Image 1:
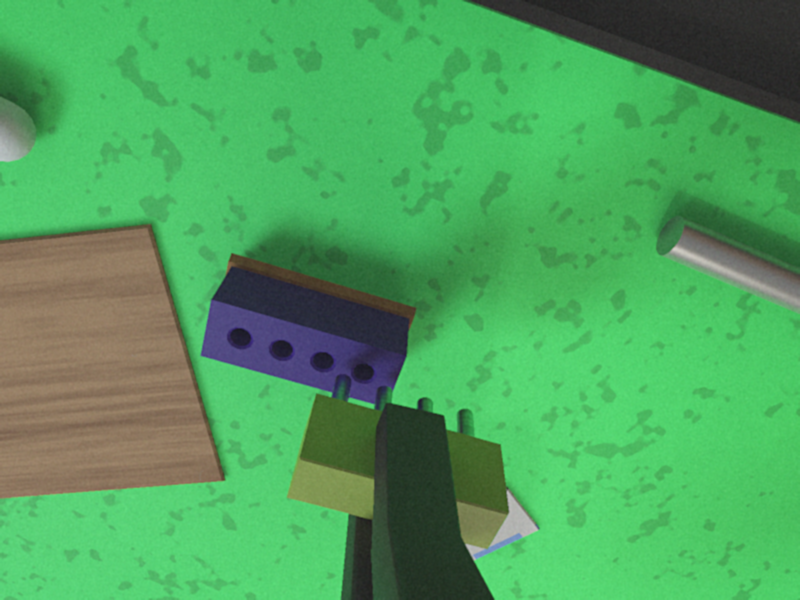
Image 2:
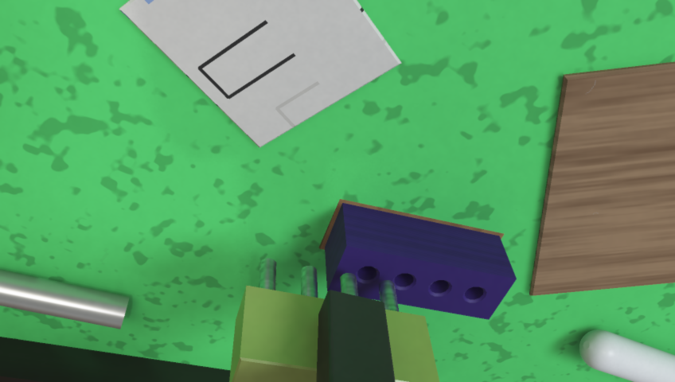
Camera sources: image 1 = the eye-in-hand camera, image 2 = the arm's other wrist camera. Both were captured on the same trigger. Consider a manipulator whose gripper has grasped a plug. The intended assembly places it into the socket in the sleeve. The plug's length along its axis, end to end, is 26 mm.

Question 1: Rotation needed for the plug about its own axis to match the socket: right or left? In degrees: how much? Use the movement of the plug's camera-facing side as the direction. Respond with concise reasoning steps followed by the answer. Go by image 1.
Across its leading end, its midline runs from [336, 378] to [471, 416]
Matched to the socket, that would run from [336, 378] to [471, 416]
So it's rolled about 0°
=> 0°
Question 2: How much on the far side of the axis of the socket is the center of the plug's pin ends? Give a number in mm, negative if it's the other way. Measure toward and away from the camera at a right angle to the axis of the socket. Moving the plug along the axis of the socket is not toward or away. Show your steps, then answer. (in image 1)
Image 1: leading end at [404, 397], socket at [302, 356]
Image 2: leading end at [328, 275], socket at [422, 285]
Let g be the gap along the axis, d the offset away from image 1's camera, and s the offset to the right in image 1
s ≈ 20.3 mm
In image 1 it looks 2.0 mm out along the axis: 0.6 g + 0.79 d - 0.11 s = 2.0
In image 2 it looks -5.5 mm out along the axis: 0.74 g - 0.62 d - 0.27 s = -5.5
Solving: g = 2.7 mm, d = 3.3 mm
=> +3.3
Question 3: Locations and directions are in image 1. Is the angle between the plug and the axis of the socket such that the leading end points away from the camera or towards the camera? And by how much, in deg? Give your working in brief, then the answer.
If it were straight, the plug would be seen about 39° from end-on
It's seen about 39° from end-on
Its back end leans 39 - 39 = 0°
=> 0°
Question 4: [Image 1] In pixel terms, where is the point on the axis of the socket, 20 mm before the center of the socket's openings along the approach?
[279, 427]
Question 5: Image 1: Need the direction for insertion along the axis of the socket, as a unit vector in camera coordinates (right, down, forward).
[0.05, -0.50, 0.87]
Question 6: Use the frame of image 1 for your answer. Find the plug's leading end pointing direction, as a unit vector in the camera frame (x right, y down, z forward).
[0.06, -0.50, 0.86]
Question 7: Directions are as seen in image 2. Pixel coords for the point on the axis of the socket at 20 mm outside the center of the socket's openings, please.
[440, 366]
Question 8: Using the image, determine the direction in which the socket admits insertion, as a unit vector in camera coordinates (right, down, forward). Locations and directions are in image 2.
[-0.05, -0.61, 0.79]
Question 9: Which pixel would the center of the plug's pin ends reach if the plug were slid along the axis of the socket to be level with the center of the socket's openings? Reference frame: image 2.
[328, 264]
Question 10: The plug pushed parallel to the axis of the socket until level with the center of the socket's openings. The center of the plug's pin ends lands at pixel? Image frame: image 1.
[405, 388]
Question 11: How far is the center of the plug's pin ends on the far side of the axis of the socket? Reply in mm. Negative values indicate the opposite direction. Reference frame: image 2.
-9.5
